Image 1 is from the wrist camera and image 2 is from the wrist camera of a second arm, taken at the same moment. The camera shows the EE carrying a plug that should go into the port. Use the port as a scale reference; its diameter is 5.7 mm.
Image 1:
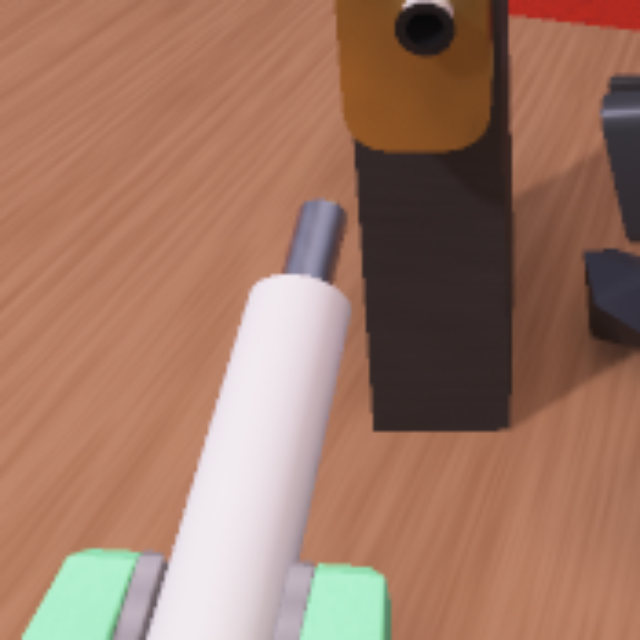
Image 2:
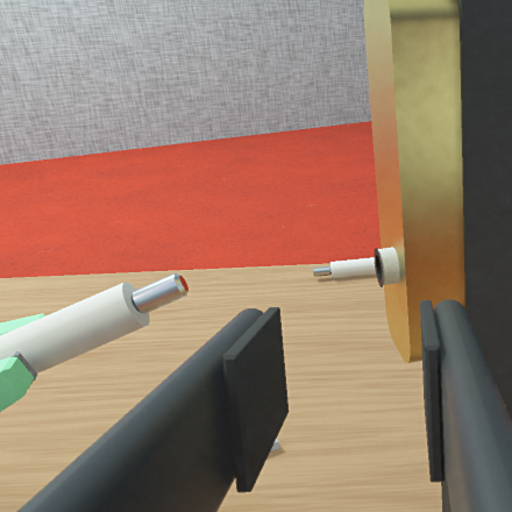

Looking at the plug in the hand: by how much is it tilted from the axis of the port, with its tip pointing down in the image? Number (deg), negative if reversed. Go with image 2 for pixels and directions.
-16

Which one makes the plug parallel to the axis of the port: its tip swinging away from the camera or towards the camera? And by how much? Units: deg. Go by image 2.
away, 10 degrees

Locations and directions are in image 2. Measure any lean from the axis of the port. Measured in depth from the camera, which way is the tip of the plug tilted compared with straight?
Toward the camera

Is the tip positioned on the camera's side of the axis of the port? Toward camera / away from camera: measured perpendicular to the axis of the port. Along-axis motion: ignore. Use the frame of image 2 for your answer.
no

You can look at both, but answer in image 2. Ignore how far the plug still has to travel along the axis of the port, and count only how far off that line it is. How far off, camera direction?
6 mm too far from the camera.
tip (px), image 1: (324, 208)
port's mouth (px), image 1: (424, 29)
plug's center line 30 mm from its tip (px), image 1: (246, 516)
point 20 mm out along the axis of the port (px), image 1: (409, 102)
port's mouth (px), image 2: (378, 267)
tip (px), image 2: (184, 283)
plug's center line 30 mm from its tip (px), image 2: (52, 340)
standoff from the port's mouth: 42 mm
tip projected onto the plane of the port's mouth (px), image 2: (371, 256)
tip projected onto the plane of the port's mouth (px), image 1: (378, 28)
